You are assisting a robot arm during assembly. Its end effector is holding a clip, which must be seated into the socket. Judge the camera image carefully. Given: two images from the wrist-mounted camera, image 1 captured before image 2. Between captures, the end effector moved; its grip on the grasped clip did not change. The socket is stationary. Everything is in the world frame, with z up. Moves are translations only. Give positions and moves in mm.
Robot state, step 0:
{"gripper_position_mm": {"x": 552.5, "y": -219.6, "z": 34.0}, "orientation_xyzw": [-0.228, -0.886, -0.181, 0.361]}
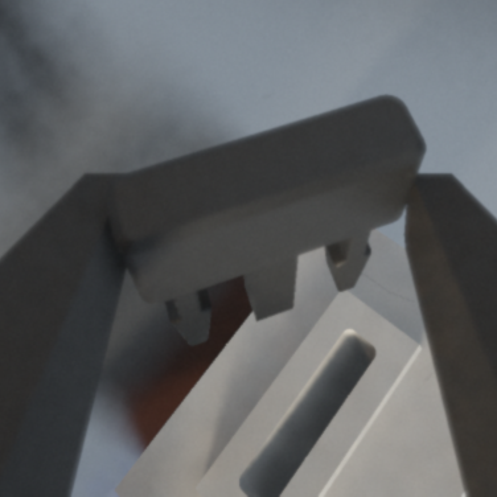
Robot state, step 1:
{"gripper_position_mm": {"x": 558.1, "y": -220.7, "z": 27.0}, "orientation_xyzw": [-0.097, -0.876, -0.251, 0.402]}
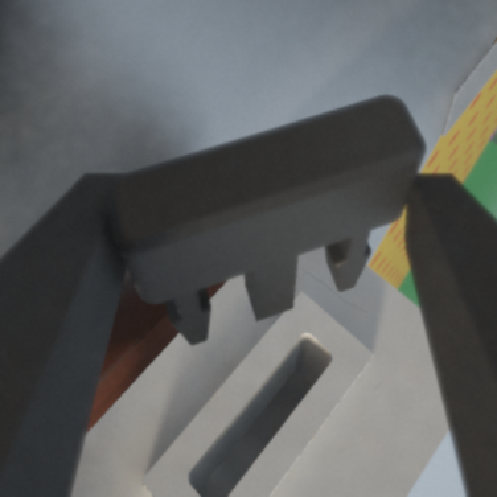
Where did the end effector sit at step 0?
{"x": 552.5, "y": -219.6, "z": 34.0}

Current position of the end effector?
{"x": 558.1, "y": -220.7, "z": 27.0}

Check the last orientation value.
[-0.097, -0.876, -0.251, 0.402]
